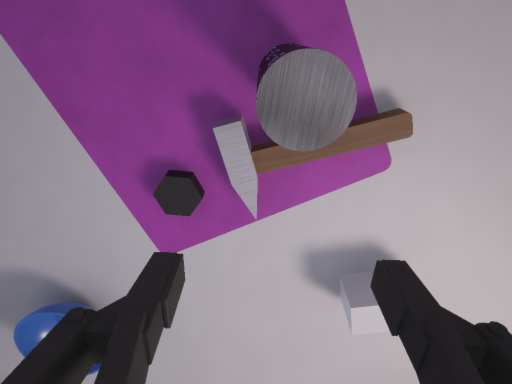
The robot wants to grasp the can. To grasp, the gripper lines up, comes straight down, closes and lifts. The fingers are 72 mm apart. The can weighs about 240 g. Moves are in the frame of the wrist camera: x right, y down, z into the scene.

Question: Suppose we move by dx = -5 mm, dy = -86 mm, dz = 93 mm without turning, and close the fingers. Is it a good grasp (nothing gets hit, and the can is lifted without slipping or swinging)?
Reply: No.

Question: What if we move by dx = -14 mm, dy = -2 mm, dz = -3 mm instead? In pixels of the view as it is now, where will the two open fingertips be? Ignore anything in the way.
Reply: (145, 264) and (338, 270)

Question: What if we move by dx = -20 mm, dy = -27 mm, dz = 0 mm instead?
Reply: (131, 196) and (319, 202)

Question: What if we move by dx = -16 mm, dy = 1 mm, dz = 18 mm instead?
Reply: (156, 259) and (320, 265)

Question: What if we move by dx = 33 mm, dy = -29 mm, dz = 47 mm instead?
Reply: (266, 190) and (401, 195)
